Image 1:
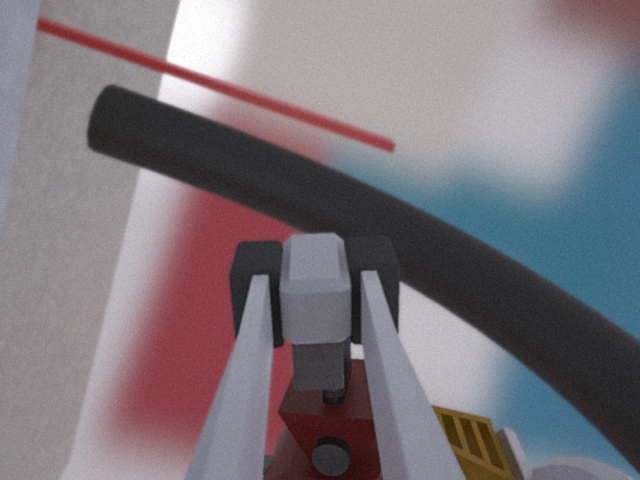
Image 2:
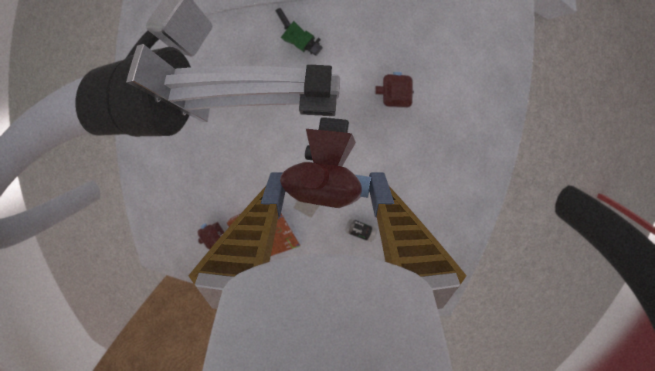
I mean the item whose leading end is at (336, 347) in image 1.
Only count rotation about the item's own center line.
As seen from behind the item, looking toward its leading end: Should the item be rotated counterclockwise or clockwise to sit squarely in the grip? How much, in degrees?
Clockwise, 12 deg

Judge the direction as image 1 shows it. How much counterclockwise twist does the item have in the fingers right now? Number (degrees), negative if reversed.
-12

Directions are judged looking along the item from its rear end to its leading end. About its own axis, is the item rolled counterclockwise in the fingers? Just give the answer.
Yes

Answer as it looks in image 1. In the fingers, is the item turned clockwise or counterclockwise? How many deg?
Clockwise, 12 deg
